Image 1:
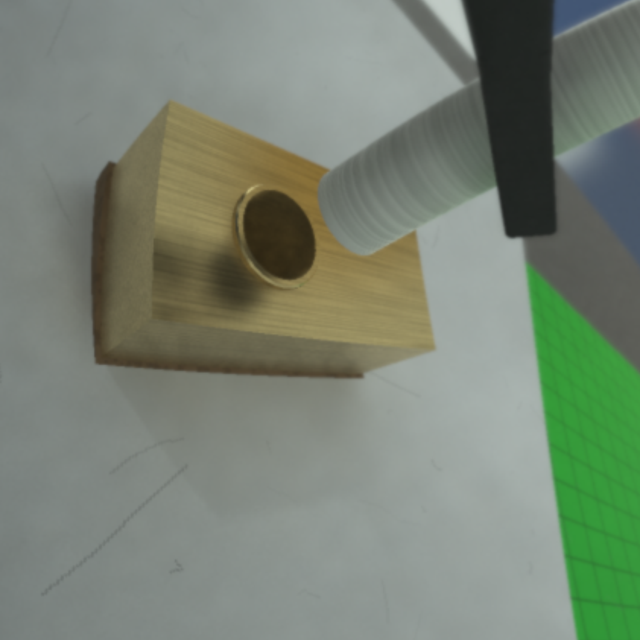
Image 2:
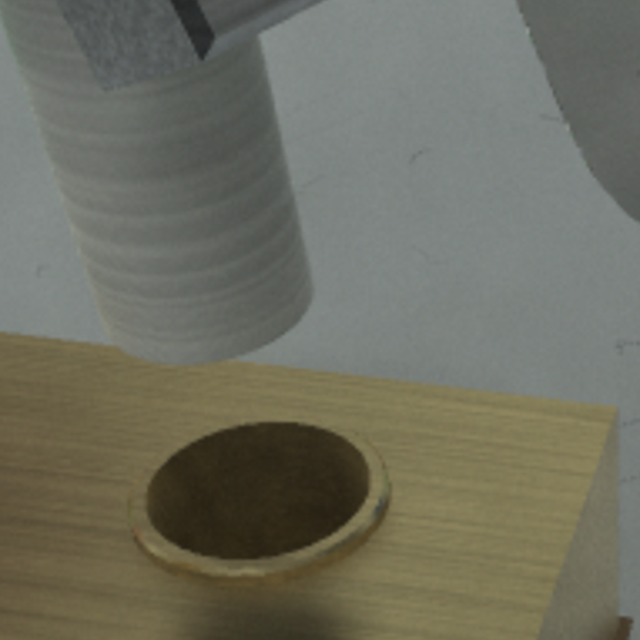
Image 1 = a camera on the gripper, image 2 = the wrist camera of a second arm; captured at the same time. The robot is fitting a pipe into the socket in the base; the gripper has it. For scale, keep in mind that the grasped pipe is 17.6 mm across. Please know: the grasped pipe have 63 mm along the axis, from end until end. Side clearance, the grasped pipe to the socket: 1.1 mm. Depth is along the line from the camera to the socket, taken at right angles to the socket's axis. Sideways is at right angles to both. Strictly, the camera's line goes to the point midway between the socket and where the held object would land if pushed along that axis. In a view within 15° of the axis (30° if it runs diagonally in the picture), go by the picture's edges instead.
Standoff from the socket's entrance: 18.3 mm
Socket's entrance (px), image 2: (259, 487)
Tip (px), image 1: (350, 212)
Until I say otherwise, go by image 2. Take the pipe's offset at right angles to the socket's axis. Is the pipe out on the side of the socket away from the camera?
Yes
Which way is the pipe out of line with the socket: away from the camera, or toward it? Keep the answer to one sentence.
It is out of line away from the camera.
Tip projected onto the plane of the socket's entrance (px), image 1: (291, 246)
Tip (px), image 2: (208, 299)
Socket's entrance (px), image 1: (281, 234)
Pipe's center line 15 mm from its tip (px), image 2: (166, 145)
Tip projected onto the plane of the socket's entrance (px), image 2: (240, 469)
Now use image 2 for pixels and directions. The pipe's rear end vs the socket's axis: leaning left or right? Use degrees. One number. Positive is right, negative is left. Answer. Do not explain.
-3.9
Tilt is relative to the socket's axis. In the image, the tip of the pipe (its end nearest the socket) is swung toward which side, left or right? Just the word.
right
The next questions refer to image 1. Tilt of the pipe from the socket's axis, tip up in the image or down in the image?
Down
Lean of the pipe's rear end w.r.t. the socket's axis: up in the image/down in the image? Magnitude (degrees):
Up, 2.7°
